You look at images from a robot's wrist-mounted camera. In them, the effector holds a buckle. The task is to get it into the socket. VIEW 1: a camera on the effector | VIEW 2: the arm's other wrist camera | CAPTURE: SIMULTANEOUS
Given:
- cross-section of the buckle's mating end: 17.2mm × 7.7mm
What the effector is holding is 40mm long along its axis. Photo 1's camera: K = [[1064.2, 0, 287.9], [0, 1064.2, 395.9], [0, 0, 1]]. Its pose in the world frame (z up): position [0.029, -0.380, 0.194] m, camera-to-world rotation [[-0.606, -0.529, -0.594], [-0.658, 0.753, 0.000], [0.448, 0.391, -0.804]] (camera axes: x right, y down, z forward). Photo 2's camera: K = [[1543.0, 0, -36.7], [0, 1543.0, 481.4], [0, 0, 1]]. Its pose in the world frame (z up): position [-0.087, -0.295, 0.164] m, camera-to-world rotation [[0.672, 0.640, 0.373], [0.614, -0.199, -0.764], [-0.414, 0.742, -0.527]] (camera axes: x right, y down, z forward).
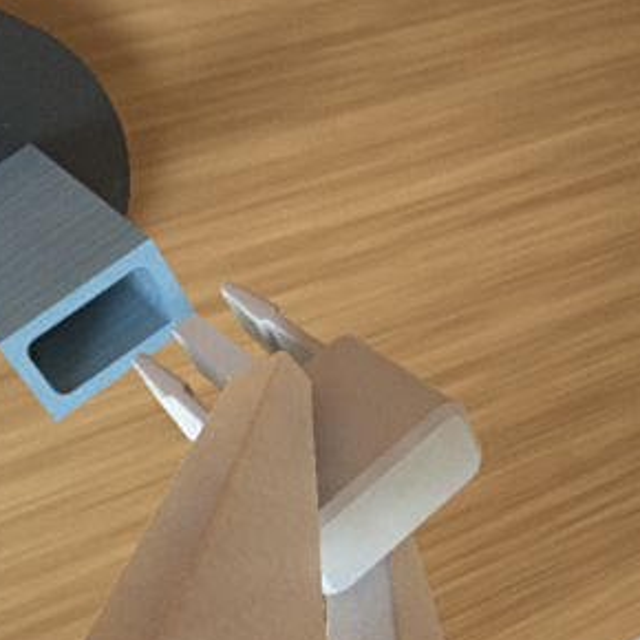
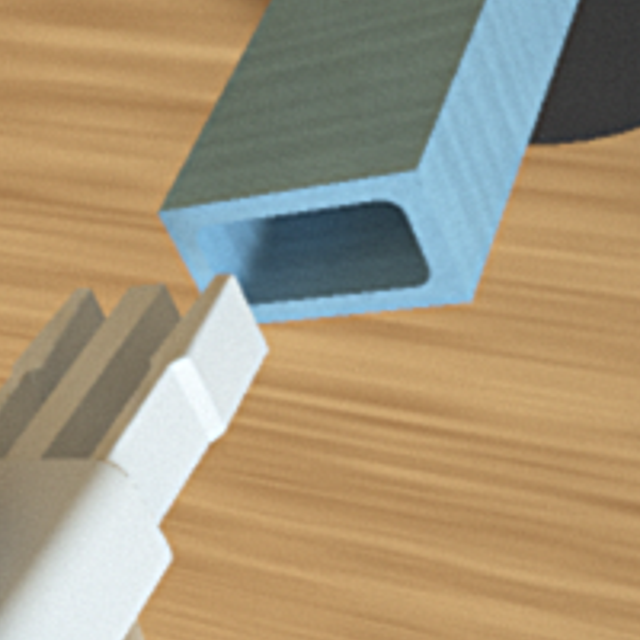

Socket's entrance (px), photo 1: (102, 331)
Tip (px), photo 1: (195, 341)
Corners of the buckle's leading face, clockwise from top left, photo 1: (130, 359), (230, 279), (256, 324), (160, 402)
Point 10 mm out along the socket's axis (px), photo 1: (128, 360)
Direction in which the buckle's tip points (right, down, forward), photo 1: [-0.53, -0.41, 0.74]
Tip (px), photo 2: (169, 319)
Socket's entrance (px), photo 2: (309, 255)
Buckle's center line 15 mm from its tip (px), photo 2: (82, 443)
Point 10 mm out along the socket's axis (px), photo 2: (272, 340)
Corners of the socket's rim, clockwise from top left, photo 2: (189, 228), (399, 196), (437, 285), (231, 307)
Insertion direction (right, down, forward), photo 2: [0.41, -0.74, 0.53]
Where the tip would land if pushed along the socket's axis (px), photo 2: (209, 238)
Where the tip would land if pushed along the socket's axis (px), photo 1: (165, 314)
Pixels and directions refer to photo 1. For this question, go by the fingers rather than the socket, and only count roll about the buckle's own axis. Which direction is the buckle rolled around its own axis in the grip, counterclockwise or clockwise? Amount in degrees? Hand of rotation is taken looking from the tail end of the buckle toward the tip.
7 deg clockwise
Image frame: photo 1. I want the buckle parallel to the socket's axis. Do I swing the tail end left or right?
Left
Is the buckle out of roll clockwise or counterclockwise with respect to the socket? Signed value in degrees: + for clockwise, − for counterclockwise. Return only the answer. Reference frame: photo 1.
-1
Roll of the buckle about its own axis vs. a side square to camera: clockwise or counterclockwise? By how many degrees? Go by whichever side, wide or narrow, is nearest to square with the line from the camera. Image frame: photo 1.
15 deg clockwise
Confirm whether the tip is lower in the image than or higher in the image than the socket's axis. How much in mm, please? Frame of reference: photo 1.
0.8 mm higher
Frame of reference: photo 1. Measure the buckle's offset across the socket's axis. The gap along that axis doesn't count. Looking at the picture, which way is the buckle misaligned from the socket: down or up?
Up
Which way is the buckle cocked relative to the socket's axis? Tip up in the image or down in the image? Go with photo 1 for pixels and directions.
Up
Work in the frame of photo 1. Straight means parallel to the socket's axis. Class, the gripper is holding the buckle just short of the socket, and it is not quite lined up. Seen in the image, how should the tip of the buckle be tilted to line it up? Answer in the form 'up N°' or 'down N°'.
down 3°
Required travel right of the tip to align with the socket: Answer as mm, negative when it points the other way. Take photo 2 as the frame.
8.1
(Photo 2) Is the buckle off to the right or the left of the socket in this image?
The left
